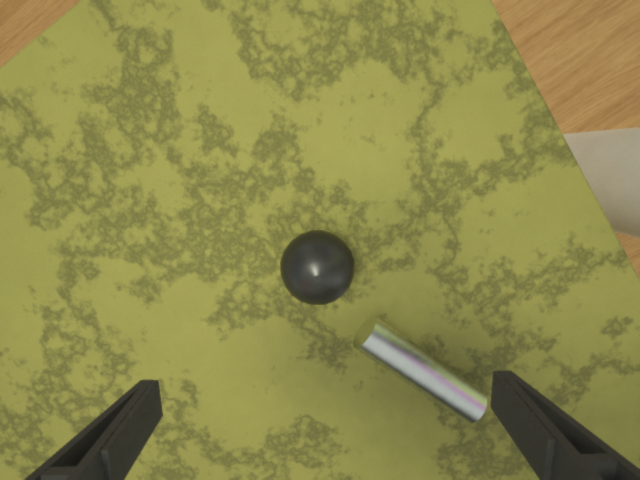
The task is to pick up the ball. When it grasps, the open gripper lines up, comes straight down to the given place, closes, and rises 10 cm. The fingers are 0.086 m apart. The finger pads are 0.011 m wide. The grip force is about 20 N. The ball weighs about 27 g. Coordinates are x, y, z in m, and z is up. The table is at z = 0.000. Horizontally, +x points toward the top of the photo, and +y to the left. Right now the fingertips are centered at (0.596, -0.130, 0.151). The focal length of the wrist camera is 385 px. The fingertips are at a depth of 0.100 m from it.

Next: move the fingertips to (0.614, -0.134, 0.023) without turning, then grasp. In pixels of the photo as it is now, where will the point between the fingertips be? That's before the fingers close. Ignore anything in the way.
(329, 232)

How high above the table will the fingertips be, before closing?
0.023 m

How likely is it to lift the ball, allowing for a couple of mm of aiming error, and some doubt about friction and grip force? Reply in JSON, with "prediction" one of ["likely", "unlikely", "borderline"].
{"prediction": "unlikely"}

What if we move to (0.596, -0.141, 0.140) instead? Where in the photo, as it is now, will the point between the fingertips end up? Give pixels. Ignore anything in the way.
(363, 370)

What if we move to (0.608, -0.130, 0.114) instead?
(324, 298)

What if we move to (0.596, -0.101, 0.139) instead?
(225, 368)
